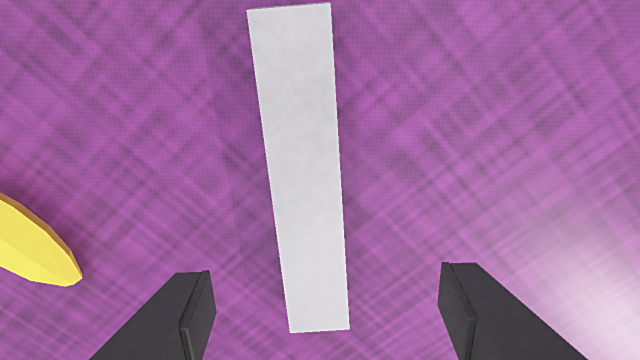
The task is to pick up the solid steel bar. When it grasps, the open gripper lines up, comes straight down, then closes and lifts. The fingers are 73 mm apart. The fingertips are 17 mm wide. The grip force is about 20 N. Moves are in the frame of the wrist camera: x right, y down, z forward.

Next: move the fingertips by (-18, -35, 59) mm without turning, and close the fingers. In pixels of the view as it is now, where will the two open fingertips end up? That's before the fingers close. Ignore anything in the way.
(208, 183) and (365, 177)

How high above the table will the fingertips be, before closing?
12 mm

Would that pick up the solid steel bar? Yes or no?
Yes

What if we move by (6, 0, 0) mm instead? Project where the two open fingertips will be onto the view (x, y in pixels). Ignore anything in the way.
(231, 291) and (456, 283)

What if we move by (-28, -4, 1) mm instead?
(129, 279) and (352, 271)

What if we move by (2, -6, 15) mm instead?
(230, 263) and (432, 256)

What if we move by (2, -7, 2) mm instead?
(220, 267) and (441, 260)

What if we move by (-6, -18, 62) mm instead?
(234, 217) and (388, 212)

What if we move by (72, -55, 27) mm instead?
(417, 132) and (606, 125)

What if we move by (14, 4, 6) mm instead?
(259, 299) and (475, 291)
